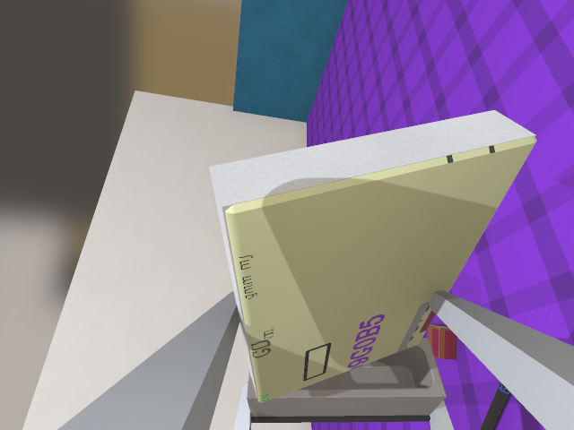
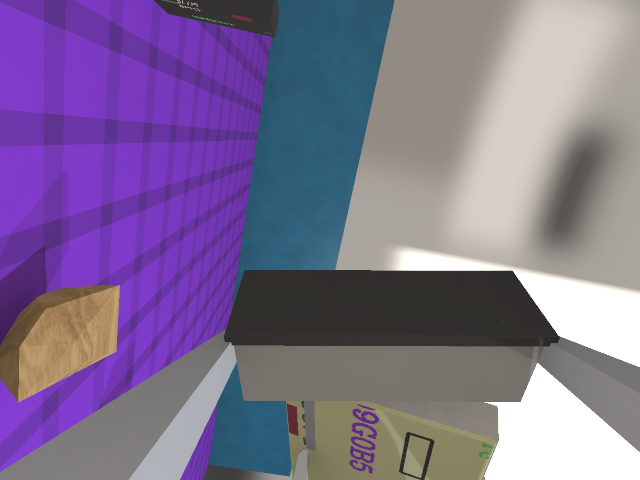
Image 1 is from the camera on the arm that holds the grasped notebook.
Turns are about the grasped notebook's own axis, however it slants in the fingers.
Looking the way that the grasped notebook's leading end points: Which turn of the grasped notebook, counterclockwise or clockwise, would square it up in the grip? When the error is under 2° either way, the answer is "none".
Clockwise
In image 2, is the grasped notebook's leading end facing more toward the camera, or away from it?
Toward
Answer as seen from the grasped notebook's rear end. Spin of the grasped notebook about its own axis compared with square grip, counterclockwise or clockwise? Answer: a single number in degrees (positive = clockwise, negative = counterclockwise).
-19
